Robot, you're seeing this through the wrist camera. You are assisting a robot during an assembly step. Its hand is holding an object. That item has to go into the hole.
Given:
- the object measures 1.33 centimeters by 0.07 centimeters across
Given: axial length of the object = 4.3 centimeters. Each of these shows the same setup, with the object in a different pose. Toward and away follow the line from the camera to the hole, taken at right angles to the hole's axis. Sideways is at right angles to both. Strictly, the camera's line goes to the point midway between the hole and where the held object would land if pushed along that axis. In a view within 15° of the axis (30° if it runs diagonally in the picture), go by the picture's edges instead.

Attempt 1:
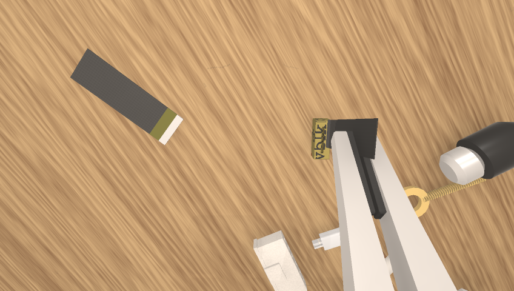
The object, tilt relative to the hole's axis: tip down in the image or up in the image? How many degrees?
Down, 9°
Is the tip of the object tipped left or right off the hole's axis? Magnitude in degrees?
Left, 6°
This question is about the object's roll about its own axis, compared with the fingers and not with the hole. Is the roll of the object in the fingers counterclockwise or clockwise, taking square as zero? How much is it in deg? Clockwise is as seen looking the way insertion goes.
Clockwise, 3°

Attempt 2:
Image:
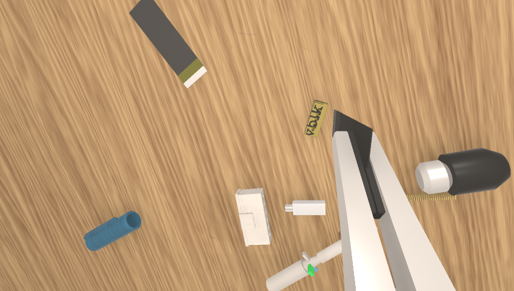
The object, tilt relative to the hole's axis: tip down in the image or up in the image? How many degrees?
0°
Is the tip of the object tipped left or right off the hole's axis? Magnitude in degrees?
Left, 11°
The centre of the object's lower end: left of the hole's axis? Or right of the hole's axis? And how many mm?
Right, 7.6 mm
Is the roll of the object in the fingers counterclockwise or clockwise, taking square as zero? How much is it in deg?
0°

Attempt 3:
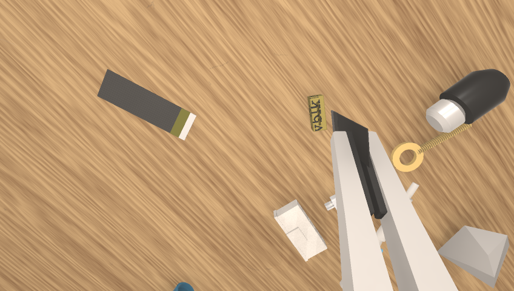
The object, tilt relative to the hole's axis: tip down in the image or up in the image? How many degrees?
0°
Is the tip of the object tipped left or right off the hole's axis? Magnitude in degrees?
0°
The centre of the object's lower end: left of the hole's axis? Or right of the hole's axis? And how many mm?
0.0 mm
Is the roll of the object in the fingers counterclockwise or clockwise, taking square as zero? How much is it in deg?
Counterclockwise, 9°

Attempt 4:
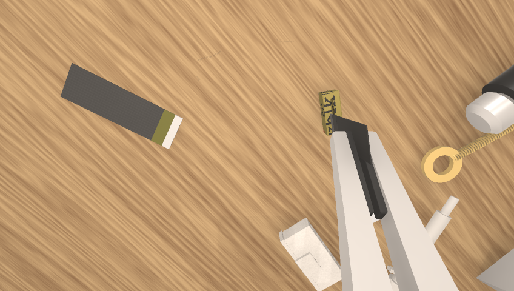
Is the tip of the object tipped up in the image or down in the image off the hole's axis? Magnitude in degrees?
Down, 2°
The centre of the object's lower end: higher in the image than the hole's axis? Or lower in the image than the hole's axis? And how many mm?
Lower, 5.9 mm
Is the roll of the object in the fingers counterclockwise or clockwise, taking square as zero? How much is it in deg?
Counterclockwise, 11°

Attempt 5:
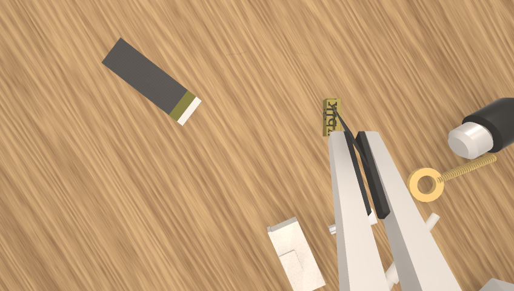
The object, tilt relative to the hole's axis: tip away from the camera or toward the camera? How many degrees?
Away, 12°
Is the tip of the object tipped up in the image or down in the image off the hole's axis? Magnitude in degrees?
Up, 13°
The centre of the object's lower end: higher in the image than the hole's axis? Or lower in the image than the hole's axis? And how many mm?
Lower, 3.0 mm
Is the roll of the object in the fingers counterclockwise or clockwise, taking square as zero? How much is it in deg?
Counterclockwise, 30°

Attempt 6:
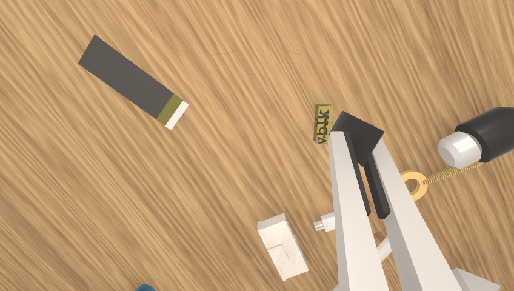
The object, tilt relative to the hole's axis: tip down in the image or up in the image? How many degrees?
0°
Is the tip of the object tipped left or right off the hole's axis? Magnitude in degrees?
0°
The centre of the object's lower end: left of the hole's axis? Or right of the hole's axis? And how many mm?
Right, 1.5 mm
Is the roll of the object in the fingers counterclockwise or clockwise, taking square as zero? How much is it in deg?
Clockwise, 26°

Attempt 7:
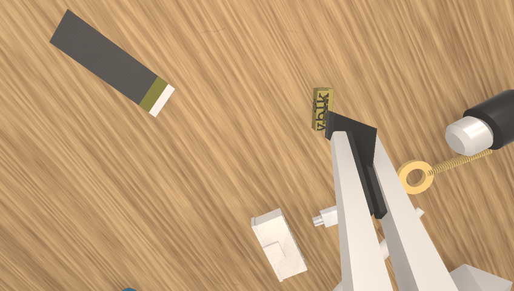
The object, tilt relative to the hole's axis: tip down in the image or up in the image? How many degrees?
0°
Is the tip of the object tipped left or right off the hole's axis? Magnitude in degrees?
Left, 5°
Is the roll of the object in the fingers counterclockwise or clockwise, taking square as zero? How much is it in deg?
0°

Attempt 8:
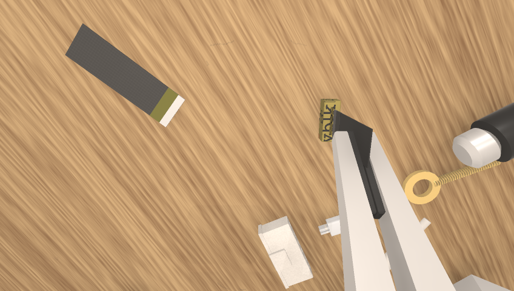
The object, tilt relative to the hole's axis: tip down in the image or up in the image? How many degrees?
0°
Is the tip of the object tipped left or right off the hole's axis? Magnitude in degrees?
0°
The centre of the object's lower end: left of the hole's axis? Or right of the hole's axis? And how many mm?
0.0 mm
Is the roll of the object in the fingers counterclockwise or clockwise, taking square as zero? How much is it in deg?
0°
